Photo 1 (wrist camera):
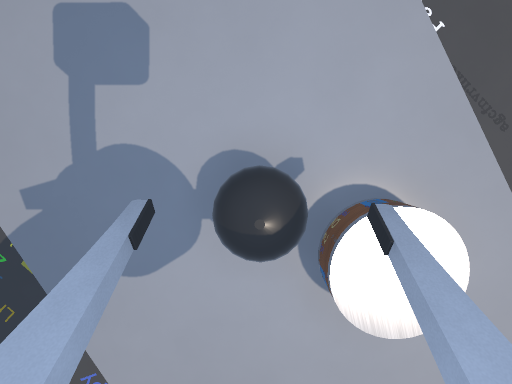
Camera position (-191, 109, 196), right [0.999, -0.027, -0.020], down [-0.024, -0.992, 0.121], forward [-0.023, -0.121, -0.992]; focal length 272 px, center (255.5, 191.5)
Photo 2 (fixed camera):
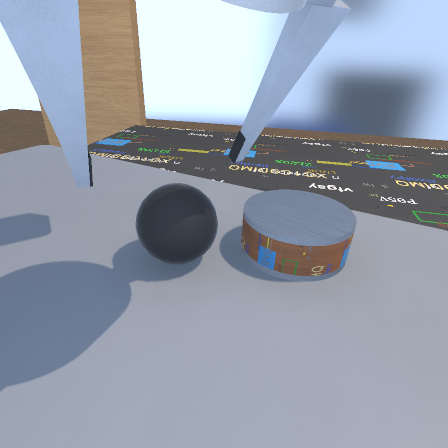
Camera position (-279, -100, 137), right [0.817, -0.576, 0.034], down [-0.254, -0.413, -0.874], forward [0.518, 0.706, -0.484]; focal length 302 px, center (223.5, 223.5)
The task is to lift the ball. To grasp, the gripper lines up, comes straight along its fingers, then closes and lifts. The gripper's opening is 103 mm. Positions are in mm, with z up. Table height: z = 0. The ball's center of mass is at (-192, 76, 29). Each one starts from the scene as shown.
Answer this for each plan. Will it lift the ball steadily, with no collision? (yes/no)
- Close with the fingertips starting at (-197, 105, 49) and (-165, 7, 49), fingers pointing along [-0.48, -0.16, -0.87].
no
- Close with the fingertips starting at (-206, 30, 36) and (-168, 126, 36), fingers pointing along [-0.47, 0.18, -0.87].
yes
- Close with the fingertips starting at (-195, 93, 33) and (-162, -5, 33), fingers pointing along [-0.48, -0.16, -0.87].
no
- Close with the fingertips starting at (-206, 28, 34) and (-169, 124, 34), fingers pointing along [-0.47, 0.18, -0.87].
yes
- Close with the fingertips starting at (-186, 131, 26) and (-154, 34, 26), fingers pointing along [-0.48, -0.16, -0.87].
no
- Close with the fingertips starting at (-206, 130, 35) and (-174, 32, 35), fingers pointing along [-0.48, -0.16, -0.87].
yes
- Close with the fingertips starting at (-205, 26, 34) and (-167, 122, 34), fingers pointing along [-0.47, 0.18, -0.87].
yes
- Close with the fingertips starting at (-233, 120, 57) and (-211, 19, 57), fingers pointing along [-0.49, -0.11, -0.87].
no
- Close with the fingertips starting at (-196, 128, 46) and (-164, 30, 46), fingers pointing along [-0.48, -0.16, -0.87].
no
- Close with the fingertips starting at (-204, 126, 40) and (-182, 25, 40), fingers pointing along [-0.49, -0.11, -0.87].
yes
